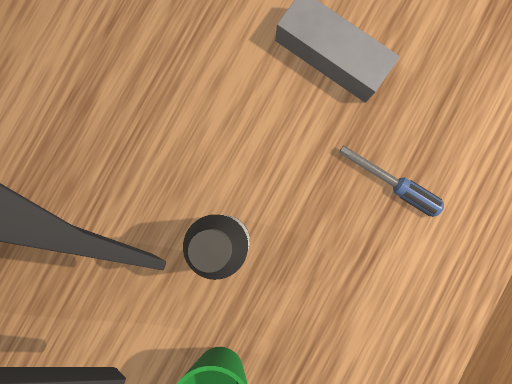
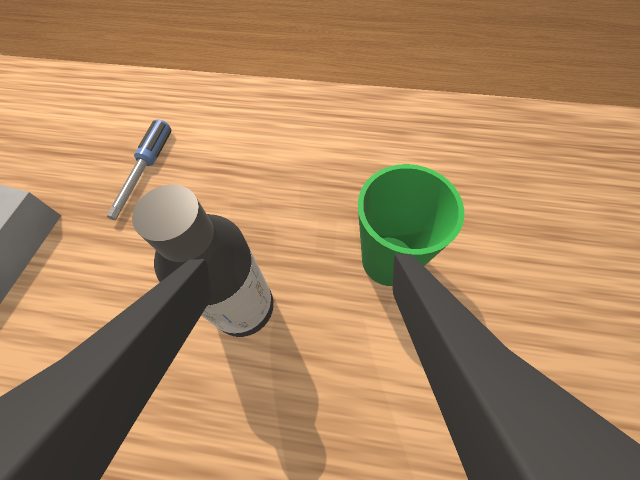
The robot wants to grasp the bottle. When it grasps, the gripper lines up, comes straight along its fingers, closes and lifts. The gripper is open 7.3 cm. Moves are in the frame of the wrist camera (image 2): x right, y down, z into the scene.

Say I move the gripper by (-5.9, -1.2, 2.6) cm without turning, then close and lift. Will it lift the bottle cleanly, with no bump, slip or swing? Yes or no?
Yes

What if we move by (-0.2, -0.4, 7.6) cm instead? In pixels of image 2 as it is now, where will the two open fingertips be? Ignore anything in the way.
(245, 257) and (363, 254)

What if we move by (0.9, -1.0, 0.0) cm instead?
(231, 252) and (415, 247)

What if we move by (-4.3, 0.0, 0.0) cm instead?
(101, 278) and (284, 273)

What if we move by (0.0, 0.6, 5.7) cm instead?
(241, 277) and (371, 273)
